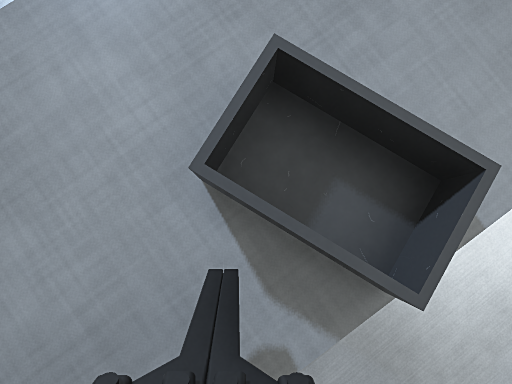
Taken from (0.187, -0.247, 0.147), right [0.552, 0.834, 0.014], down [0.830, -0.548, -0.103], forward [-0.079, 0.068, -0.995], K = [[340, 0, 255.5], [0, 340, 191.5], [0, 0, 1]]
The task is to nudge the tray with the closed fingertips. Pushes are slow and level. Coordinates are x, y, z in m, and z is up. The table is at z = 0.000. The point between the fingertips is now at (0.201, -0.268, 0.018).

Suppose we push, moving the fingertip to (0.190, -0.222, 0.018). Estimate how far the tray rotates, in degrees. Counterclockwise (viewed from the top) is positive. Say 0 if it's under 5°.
0

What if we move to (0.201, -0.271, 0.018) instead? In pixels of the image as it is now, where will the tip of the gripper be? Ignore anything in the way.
(218, 293)

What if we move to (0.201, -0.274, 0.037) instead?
(202, 311)
